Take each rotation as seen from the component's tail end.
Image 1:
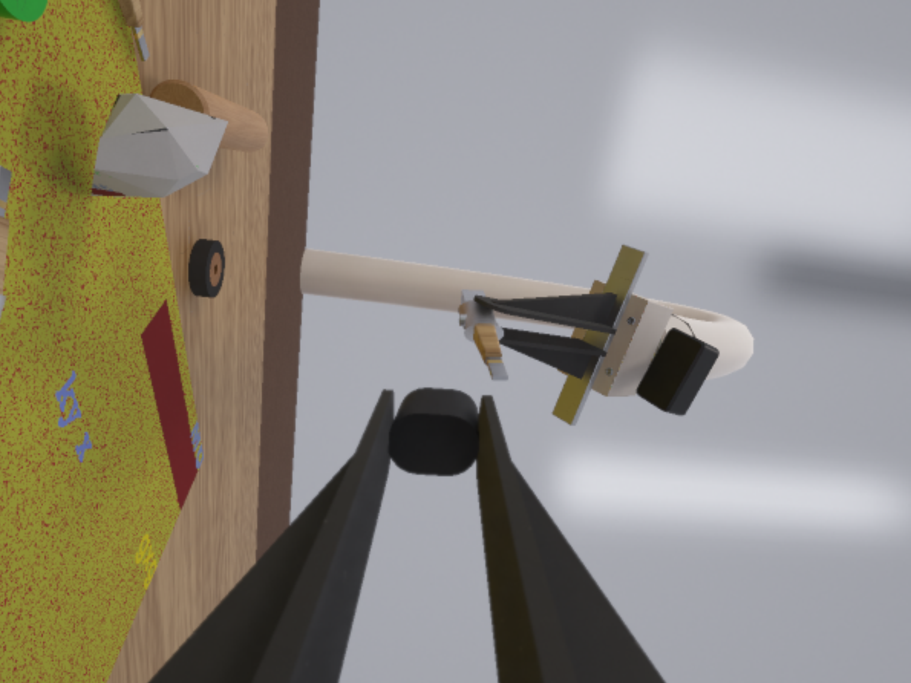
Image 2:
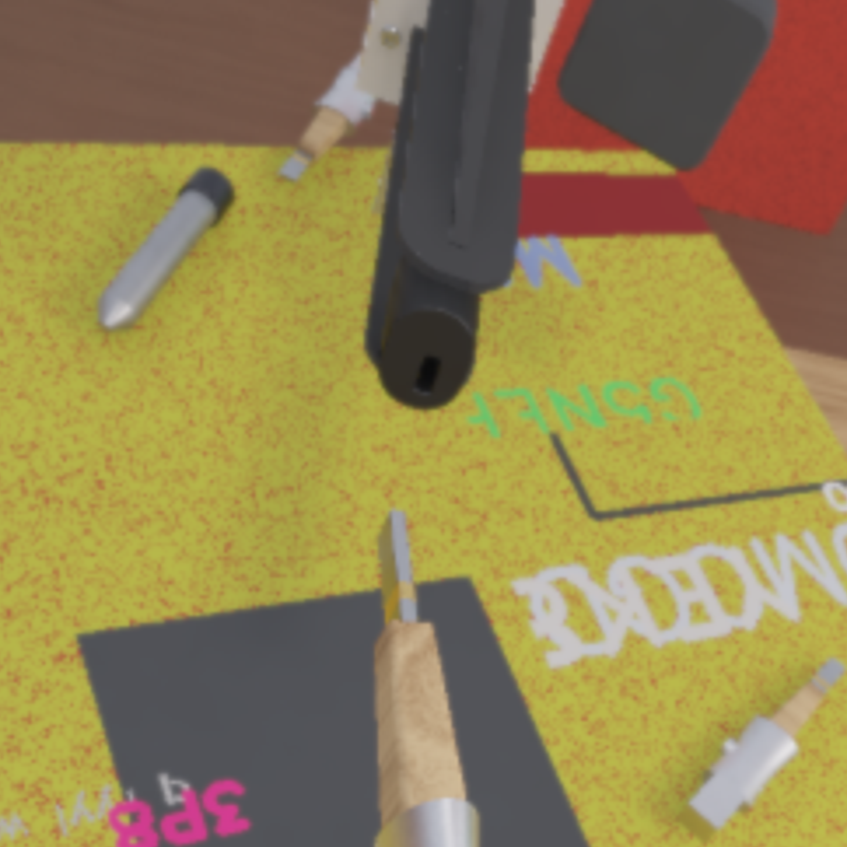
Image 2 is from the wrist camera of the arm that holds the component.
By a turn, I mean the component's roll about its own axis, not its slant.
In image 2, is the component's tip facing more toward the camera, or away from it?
Away
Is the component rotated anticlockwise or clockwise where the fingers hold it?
Clockwise
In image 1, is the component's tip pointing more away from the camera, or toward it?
Toward
